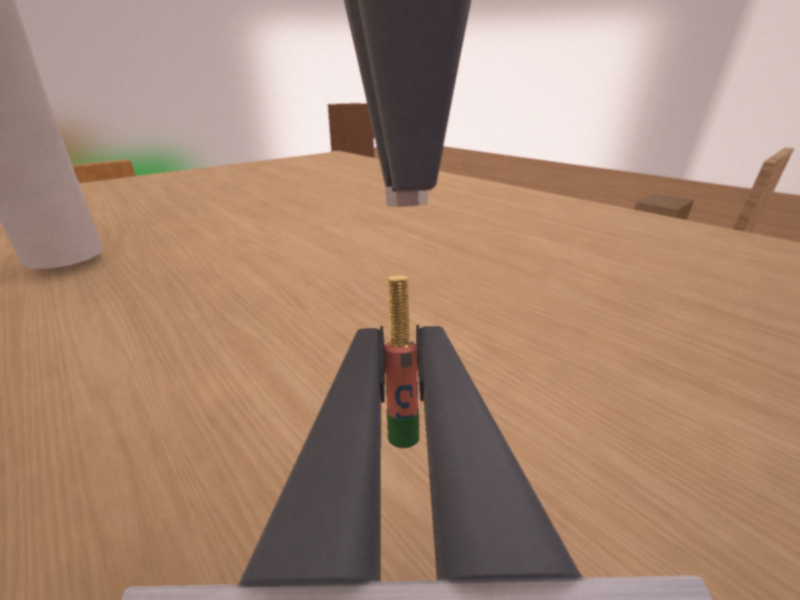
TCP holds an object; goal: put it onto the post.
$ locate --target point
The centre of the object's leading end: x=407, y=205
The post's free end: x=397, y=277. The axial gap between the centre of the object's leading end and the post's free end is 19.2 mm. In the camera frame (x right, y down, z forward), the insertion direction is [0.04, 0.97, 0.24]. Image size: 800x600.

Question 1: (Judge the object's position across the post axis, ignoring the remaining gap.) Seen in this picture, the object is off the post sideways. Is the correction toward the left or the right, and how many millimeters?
Toward the left, 3.2 mm
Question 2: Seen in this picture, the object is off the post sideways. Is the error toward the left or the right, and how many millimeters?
Toward the right, 3.2 mm
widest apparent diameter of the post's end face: 21 px
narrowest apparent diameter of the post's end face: 4 px
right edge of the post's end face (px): x=408, y=277
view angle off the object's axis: 86.9 deg
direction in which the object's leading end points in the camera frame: [0.06, 0.96, 0.28]
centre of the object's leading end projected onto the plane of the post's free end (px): x=409, y=276
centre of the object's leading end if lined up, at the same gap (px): x=395, y=206
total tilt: 2.4 deg
